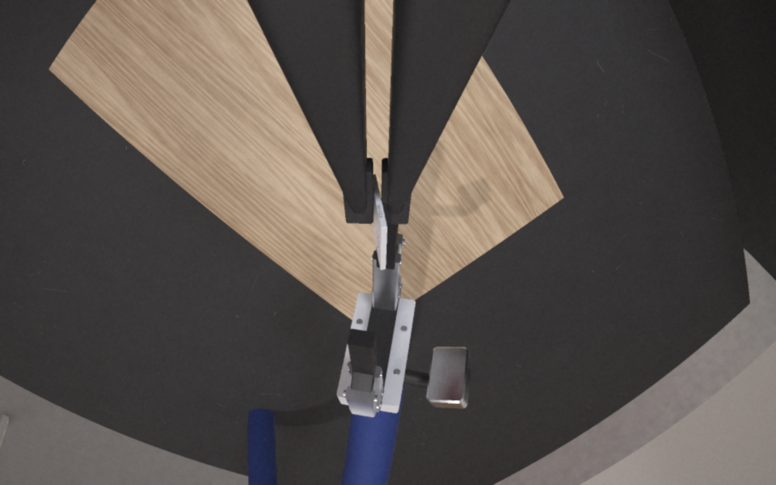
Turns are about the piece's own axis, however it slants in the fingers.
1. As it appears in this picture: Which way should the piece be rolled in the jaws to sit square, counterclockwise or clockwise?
Clockwise
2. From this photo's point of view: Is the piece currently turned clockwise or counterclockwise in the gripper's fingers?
Counterclockwise
